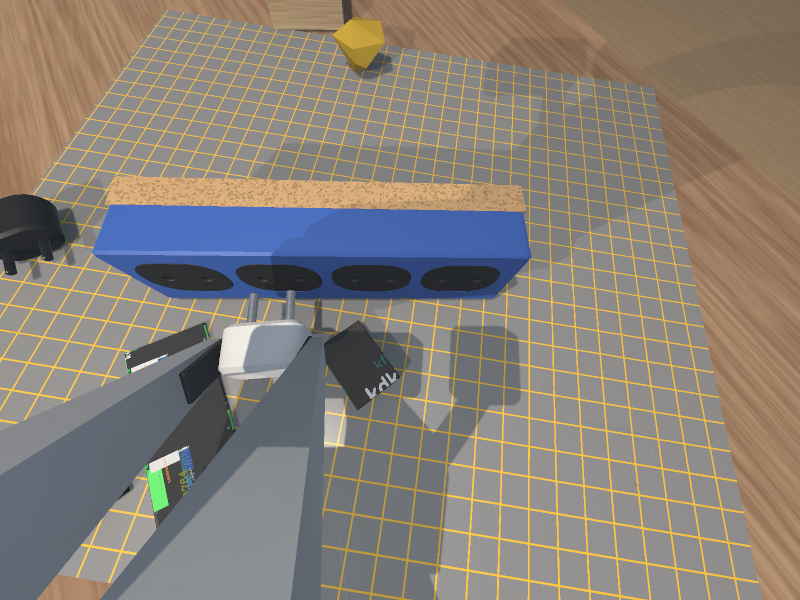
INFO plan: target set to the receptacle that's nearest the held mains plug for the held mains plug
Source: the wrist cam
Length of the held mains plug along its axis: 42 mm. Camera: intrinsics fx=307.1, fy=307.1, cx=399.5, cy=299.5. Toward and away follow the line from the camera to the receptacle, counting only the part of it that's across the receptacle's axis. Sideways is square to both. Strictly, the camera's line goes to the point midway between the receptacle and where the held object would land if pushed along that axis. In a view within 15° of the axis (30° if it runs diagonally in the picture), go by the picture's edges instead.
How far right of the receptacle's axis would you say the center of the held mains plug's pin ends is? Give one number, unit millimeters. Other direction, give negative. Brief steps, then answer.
Tip at (272, 292), receptacle at (281, 279)
Gap along the axis ≈ 6.3 mm
Pushed straight in, it lands at (274, 281)
Its miss has a component of 6.5 px left
Scale that way ≈ 2.05 px/mm
Offset = 6.5 / 2.05 = 3.2 mm
=> -3.2
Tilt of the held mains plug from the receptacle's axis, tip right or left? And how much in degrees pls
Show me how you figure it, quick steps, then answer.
Tip at (272, 292)
30 mm back along its center line: (268, 349)
If it were straight, that would be at (264, 349)
The difference has a component of 3.2 px right
At about 2.23 px/mm, that's 3.2 / 2.23 = 1.4 mm
Its back end leans asin(1.4 / 30) = 3° that way, so its tip points left
=> Left, 3°
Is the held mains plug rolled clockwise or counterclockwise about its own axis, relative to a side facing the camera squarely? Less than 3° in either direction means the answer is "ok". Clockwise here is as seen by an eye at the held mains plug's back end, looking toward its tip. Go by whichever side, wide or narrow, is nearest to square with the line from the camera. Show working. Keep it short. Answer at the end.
Across its tip, its midline runs from (250, 294) to (295, 290)
Square to the camera, that would run from (248, 290) to (296, 294)
So it's rolled about 23° counterclockwise
=> Counterclockwise
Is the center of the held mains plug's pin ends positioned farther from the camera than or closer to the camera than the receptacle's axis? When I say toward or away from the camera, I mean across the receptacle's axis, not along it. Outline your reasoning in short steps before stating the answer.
Tip at (272, 292), receptacle at (281, 279)
Gap along the axis ≈ 6.3 mm
Pushed straight in, it lands at (274, 281)
Its miss has a component of 3.2 px farther from the camera
Scale that way ≈ 0.75 px/mm
Offset = 3.2 / 0.75 = 4.3 mm
=> Farther
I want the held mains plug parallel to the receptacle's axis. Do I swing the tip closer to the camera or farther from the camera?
Closer
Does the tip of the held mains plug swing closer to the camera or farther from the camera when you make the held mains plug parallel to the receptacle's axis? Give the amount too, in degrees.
Closer, 2°
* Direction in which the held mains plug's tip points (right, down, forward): [-0.08, -0.92, 0.37]
